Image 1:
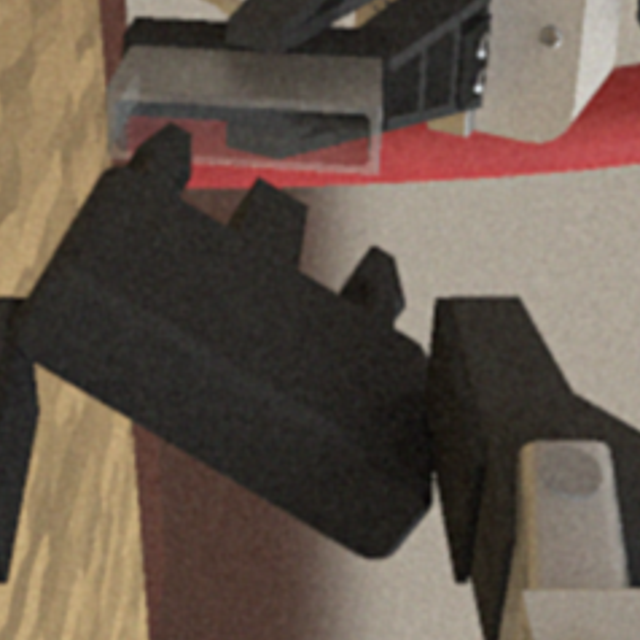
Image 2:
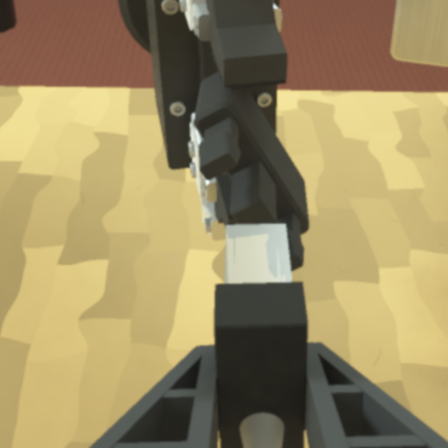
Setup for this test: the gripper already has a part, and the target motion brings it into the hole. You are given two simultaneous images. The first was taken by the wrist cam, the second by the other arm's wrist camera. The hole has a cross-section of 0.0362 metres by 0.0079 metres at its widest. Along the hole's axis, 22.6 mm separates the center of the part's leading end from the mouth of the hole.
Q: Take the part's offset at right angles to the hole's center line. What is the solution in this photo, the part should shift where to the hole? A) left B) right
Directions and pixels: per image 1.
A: A

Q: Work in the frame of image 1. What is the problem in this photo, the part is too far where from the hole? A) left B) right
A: B

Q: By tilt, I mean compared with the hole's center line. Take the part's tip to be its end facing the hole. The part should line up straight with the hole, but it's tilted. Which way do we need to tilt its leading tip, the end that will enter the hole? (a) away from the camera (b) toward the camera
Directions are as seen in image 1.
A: b

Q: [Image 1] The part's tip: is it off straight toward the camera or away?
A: Away, by 2°.

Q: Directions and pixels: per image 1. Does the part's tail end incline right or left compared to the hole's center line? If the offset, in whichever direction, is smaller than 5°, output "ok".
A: ok

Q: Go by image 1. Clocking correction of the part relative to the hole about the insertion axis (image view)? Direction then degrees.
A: CCW 30 deg

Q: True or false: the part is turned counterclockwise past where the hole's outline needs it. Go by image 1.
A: False

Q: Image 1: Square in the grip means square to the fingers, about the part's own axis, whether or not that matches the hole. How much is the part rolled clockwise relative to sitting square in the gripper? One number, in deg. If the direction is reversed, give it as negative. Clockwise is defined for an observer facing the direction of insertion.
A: 30

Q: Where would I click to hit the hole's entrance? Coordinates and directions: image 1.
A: (240, 133)

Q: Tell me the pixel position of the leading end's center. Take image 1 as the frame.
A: (268, 212)

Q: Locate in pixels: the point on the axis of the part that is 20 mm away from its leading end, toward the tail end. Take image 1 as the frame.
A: (248, 297)

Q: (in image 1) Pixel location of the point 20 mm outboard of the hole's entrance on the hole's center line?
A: (222, 198)

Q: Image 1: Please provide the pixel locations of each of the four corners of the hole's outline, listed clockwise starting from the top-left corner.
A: (113, 99), (372, 114), (369, 167), (114, 150)

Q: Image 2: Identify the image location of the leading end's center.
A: (253, 218)

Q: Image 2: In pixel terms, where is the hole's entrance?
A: (256, 309)

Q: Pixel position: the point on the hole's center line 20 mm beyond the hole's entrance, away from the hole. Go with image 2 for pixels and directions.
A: (254, 248)

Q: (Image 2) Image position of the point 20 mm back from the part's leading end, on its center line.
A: (253, 174)

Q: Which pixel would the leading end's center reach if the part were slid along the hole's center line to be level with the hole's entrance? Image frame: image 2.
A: (256, 284)

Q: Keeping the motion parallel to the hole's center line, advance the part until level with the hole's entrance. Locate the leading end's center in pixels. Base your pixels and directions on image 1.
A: (283, 136)

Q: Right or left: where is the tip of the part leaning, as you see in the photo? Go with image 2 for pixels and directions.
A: left
